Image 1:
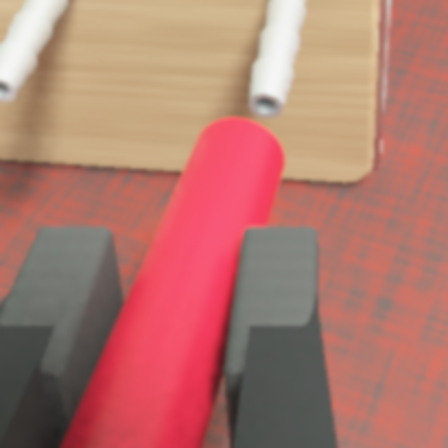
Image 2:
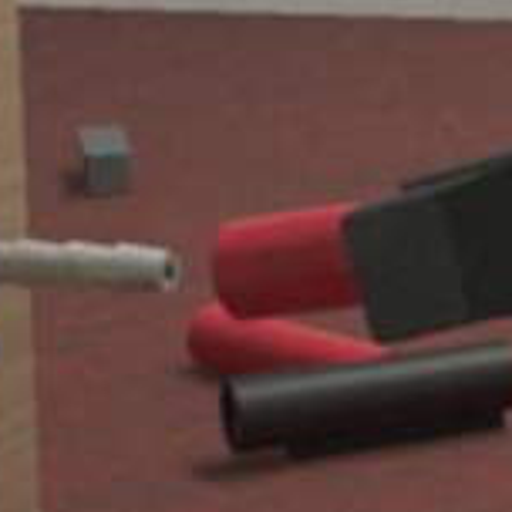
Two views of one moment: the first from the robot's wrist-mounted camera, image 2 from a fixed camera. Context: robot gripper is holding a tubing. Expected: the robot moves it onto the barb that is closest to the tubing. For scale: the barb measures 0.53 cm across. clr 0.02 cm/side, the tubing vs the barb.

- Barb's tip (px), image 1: [265, 105]
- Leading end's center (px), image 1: [240, 154]
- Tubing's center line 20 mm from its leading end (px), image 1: [194, 280]
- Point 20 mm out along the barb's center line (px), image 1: [237, 236]
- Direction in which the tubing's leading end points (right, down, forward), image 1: [0.14, -0.58, 0.80]
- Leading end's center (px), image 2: [236, 272]
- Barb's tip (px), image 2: [169, 271]
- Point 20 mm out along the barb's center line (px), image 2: [338, 280]
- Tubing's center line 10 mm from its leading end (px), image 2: [318, 260]
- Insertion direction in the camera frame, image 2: [-0.92, 0.04, 0.40]
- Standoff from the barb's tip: 8.9 mm
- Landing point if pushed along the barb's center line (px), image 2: [162, 268]
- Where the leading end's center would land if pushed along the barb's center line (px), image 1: [253, 100]
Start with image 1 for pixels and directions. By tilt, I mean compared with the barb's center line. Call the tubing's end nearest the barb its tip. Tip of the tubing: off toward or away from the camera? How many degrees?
Away, 9°
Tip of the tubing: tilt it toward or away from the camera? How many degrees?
Toward, 9°
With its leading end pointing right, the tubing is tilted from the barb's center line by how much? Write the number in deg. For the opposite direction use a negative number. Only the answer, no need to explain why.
4
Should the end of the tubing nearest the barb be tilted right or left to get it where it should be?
left
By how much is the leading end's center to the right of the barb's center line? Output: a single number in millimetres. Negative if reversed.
-1.6
